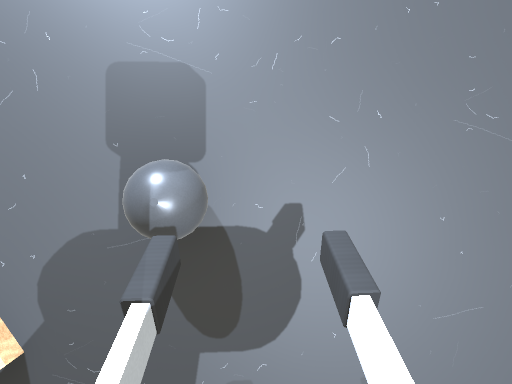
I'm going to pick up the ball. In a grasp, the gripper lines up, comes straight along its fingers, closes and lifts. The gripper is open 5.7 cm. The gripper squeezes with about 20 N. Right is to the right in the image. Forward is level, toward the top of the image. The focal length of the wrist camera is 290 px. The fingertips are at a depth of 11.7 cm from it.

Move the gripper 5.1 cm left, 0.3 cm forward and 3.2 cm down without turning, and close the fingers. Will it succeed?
No
